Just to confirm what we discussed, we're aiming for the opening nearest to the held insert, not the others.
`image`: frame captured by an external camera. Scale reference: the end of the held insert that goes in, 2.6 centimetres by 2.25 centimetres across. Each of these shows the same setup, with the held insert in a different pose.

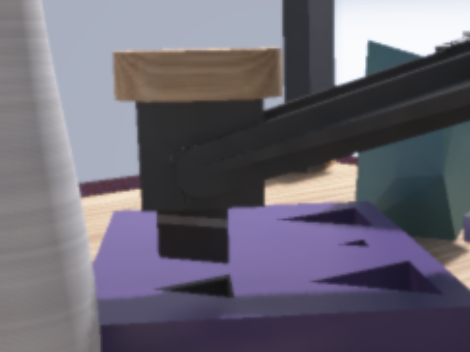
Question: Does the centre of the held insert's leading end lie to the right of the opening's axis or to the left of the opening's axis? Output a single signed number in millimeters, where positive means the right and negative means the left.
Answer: 0
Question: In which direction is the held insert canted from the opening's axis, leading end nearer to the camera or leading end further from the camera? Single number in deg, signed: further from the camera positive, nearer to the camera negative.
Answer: 0.0
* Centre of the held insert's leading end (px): [204, 256]

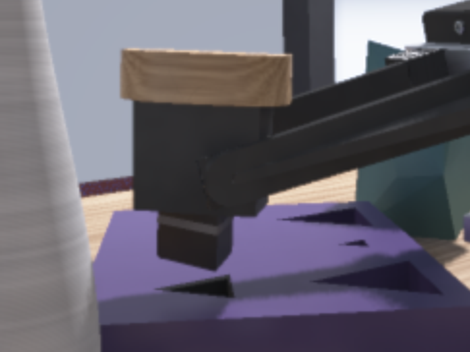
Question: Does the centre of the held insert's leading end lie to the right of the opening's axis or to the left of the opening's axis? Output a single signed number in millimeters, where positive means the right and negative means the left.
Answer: -1
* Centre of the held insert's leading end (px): [201, 261]

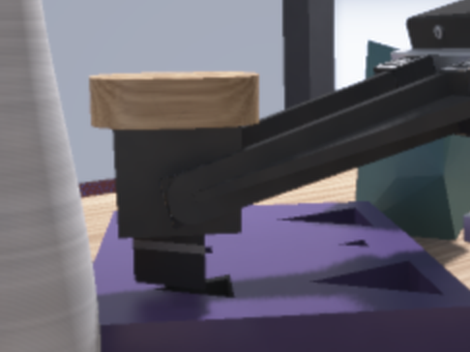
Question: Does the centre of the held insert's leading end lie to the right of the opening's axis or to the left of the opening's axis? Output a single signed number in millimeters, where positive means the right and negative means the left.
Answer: -8
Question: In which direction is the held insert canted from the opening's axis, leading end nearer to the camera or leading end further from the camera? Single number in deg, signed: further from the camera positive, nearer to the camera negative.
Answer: 0.7
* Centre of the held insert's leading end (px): [180, 280]

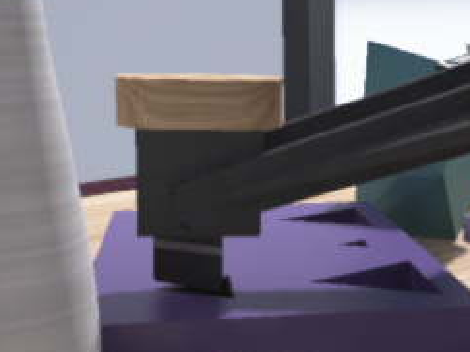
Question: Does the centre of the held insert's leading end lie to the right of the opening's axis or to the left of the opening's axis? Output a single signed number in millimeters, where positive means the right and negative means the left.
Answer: -2
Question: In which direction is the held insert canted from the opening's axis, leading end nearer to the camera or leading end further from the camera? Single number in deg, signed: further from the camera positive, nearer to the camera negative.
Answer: 0.2
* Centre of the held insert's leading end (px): [198, 281]

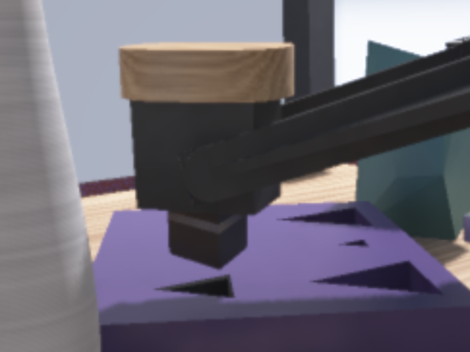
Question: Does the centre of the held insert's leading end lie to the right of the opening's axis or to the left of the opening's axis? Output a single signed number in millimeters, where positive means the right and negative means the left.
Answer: 3
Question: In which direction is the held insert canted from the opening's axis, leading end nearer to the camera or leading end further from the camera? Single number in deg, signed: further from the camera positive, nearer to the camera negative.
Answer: 2.9
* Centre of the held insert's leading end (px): [212, 257]

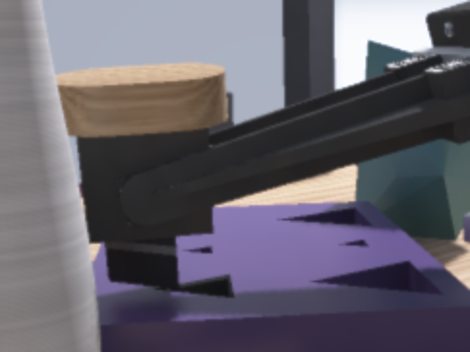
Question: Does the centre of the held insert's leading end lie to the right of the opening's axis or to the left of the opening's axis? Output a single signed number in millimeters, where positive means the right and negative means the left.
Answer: -16
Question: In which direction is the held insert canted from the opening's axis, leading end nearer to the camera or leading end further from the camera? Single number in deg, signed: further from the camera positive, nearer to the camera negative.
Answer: 6.3
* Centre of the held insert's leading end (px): [155, 277]

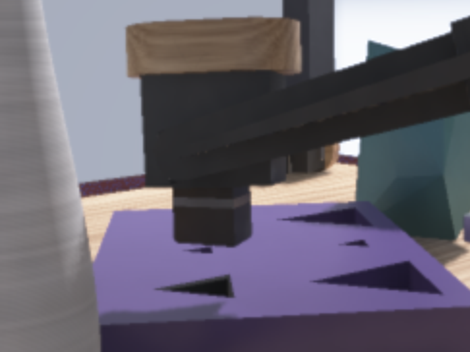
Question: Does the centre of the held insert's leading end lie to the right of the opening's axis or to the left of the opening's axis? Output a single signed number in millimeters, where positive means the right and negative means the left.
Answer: 5
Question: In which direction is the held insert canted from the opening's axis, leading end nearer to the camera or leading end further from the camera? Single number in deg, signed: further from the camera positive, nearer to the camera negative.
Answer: -5.7
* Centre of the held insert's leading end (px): [220, 242]

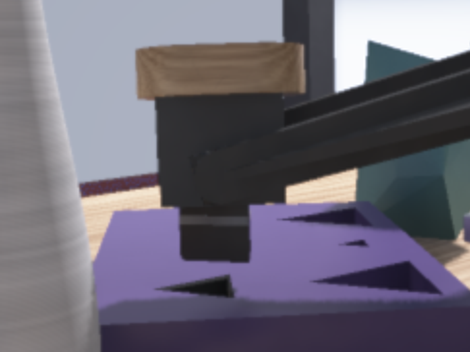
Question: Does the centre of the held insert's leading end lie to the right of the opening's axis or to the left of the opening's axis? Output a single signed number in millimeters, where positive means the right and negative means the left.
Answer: 7
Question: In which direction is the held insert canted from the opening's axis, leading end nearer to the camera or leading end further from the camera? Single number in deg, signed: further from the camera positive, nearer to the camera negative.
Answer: -6.1
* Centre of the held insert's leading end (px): [227, 258]
